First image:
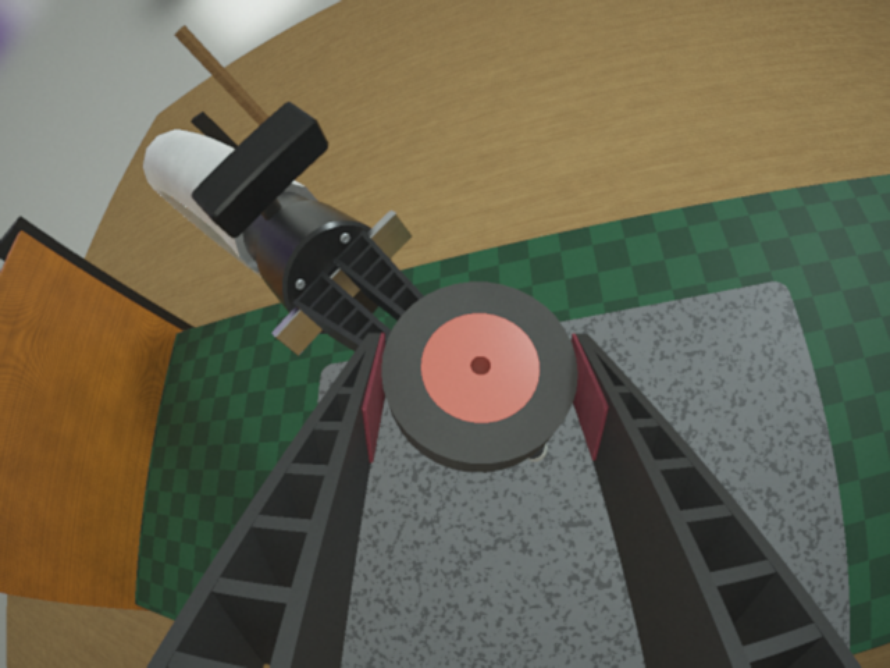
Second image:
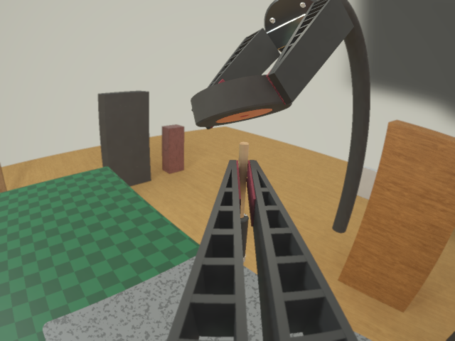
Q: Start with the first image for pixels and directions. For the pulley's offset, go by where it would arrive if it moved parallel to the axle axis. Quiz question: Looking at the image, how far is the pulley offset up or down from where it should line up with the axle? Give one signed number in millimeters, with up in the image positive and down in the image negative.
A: -1.8 mm

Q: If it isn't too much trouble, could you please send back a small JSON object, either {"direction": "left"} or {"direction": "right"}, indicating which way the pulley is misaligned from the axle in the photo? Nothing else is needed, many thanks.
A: {"direction": "right"}

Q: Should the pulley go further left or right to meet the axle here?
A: left

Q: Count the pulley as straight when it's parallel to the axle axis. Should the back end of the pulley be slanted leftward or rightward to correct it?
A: It should be slanted leftward.

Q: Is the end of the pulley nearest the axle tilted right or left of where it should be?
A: left

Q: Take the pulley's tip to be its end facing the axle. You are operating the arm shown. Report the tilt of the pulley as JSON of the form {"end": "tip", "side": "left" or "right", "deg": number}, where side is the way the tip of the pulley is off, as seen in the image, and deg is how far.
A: {"end": "tip", "side": "left", "deg": 21.3}
